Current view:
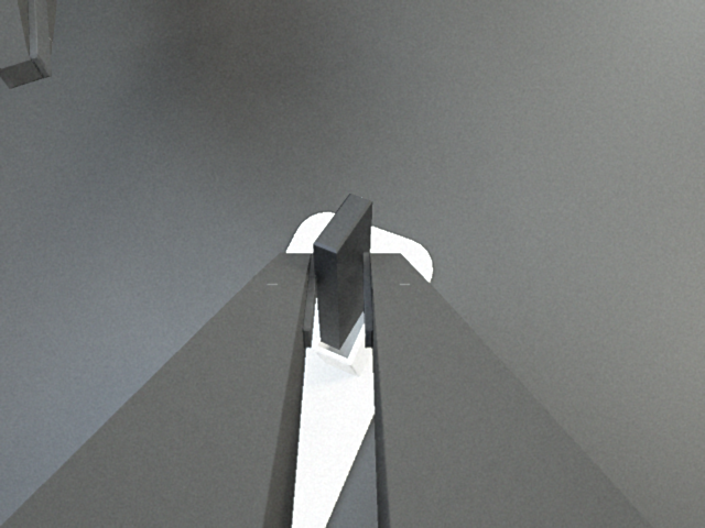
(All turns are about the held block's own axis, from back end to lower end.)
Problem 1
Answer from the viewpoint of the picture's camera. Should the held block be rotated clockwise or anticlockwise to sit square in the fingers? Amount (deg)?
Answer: anticlockwise, 27°
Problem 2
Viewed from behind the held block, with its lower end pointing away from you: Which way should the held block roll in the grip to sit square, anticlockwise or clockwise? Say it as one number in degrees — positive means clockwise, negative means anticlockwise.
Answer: -27
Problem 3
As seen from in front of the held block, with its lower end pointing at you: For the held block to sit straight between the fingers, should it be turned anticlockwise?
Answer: no
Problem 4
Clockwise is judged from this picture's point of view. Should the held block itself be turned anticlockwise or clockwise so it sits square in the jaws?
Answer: anticlockwise
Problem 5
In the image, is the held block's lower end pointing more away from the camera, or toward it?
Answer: away
